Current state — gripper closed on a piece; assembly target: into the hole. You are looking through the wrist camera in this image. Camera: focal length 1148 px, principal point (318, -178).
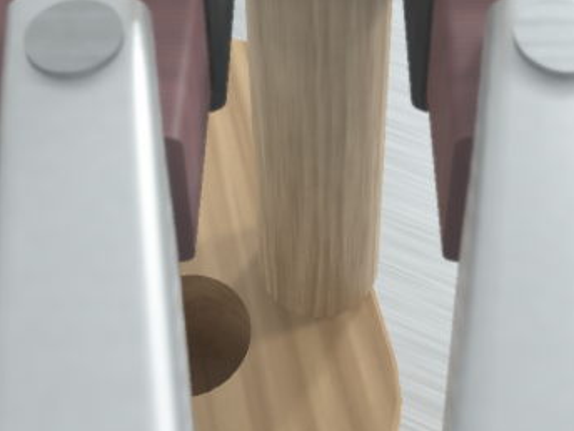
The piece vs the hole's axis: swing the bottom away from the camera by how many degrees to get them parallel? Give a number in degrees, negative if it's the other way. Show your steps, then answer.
If it were straight, the piece would be seen about 32° from end-on
It's seen about 32° from end-on
Its rear end leans 32 - 32 = 0°
Answer: 0
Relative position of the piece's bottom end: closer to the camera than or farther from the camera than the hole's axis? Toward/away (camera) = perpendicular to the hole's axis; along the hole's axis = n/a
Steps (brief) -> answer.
Bottom at (318, 261), hole at (186, 333)
Gap along the axis ≈ 0.2 mm
Pushed straight in, it lands at (318, 262)
Its miss has a component of 58.8 px farther from the camera
Scale that way ≈ 10.55 px/mm
Offset = 58.8 / 10.55 = 5.6 mm
Answer: farther
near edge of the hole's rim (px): (187, 397)
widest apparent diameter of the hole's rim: 132 px
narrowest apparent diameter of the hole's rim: 118 px
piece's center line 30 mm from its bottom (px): (318, 29)
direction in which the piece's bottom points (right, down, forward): [0.00, 0.80, 0.60]
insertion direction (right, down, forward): [0.00, 0.80, 0.60]
